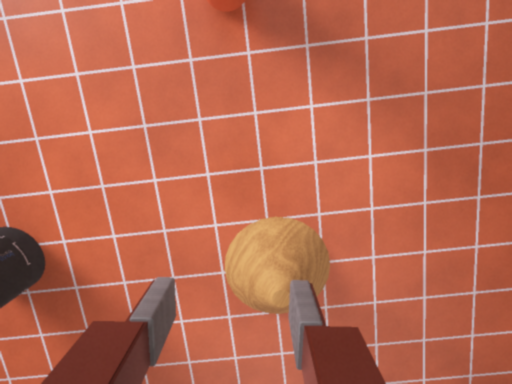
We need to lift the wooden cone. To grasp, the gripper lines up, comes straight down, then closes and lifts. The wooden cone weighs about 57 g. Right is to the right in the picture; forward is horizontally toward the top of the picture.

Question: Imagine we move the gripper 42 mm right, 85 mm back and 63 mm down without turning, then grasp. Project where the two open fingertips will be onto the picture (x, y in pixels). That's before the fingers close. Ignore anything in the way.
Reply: [262, 353] and [335, 355]

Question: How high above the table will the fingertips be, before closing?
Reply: 29 mm

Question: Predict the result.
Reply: The fingers miss it, and close on air.

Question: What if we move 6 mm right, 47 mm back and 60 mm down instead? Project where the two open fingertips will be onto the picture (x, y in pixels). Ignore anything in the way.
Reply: [210, 310] and [286, 312]

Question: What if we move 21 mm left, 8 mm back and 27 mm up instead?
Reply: [104, 354] and [241, 357]

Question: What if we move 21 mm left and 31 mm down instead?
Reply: [152, 267] and [246, 269]
